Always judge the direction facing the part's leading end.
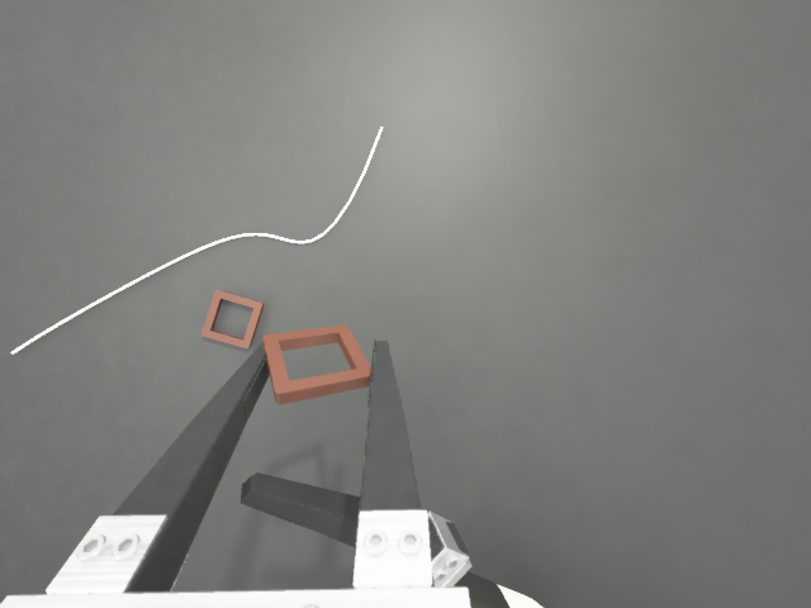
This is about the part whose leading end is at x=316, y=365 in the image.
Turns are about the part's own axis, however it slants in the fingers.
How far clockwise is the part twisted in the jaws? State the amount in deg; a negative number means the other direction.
24
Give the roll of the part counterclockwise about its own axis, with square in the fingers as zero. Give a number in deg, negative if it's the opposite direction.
-24
